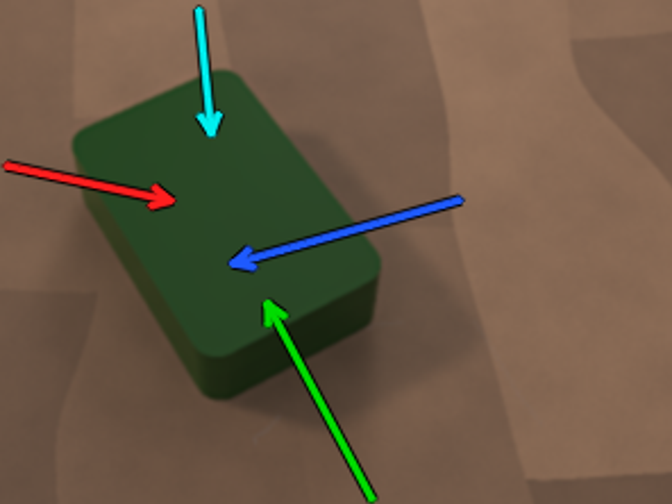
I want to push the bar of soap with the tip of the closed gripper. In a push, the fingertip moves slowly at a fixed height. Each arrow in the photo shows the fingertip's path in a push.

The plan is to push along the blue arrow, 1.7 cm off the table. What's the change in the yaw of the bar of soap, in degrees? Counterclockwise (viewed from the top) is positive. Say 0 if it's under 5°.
-36
